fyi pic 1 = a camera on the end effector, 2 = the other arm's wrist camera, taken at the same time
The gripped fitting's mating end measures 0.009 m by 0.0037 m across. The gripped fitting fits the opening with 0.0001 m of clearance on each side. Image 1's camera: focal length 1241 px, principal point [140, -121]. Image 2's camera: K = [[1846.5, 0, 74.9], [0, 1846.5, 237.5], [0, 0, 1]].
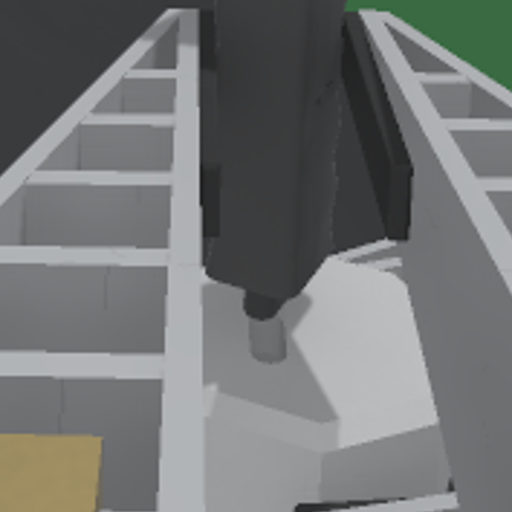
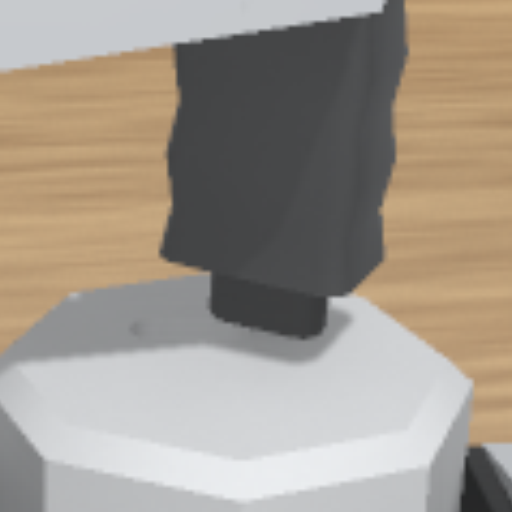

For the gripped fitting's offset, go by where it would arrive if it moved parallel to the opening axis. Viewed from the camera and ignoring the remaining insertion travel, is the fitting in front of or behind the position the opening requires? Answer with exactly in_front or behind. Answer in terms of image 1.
behind
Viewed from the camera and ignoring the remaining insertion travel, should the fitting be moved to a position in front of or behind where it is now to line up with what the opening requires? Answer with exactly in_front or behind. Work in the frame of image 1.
in_front
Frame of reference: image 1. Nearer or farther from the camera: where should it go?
nearer
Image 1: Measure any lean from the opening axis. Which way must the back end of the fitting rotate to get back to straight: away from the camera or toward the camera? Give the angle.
Toward the camera, 2°
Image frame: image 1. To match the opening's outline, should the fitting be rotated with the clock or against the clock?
against
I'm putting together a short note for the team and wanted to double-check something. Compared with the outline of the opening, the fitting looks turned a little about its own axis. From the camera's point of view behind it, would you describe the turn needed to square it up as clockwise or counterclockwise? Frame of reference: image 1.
Counterclockwise
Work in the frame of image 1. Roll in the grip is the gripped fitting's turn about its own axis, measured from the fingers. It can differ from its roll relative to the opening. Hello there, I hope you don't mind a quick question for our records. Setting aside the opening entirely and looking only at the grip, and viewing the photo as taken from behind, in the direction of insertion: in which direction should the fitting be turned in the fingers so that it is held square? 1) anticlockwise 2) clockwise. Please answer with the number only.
1
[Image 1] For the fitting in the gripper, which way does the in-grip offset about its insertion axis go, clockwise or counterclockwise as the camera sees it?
clockwise
